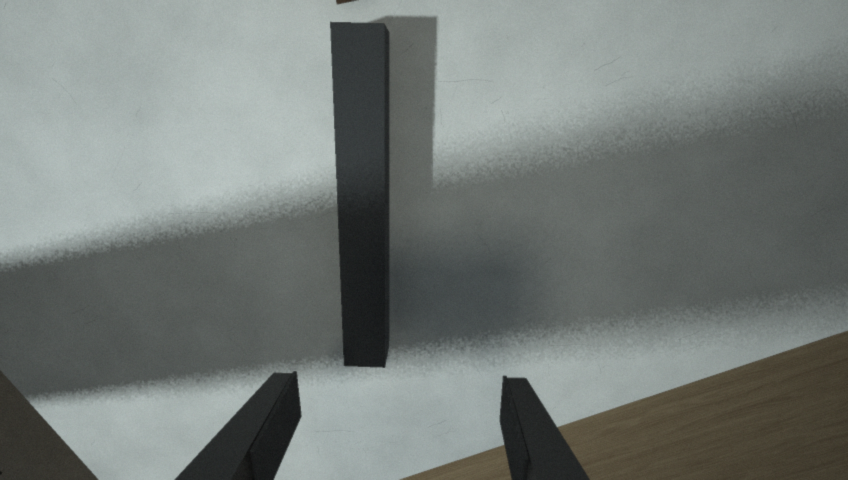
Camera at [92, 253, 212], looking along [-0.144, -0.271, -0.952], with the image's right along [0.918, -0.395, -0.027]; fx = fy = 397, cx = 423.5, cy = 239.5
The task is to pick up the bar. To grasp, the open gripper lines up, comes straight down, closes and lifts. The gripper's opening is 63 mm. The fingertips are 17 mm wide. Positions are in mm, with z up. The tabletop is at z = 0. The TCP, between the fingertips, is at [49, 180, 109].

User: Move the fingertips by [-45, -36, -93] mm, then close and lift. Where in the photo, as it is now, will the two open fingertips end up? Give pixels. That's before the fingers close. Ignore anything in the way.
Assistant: [314, 358] and [423, 360]

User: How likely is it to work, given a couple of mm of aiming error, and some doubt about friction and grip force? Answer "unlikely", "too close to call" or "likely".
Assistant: likely

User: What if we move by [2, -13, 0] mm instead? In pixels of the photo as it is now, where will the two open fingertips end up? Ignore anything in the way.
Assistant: [324, 423] and [520, 427]

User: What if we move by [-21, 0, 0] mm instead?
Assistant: [242, 414] and [438, 418]

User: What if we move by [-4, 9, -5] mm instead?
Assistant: [281, 366] and [478, 370]

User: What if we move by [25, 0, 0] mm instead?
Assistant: [370, 368] and [578, 372]

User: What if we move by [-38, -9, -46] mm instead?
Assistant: [267, 366] and [409, 369]

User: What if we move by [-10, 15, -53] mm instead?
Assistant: [302, 291] and [447, 294]

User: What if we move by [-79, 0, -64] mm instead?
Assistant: [201, 357] and [327, 359]
